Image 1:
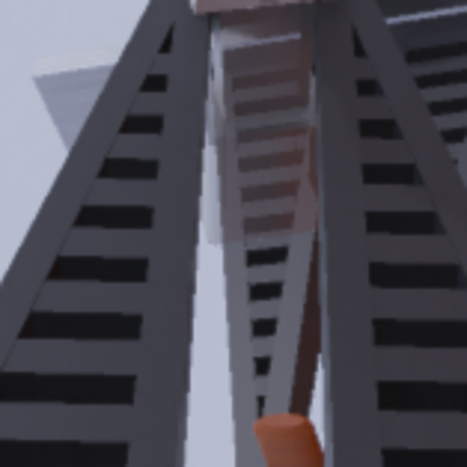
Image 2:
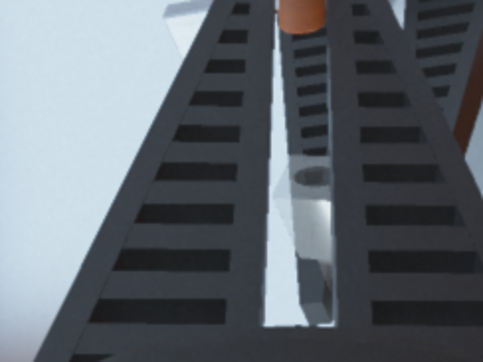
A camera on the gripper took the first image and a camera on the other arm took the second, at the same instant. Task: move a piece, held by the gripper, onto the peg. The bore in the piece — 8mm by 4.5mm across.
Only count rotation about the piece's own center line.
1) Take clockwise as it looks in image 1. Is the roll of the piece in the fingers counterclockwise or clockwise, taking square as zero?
counterclockwise

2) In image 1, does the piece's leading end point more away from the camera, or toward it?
away

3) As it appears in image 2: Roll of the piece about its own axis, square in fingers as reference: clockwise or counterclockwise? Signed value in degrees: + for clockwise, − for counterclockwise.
13

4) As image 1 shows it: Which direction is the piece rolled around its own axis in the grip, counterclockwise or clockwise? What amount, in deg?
counterclockwise, 13°

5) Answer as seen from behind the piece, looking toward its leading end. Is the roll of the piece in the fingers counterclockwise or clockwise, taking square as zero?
counterclockwise
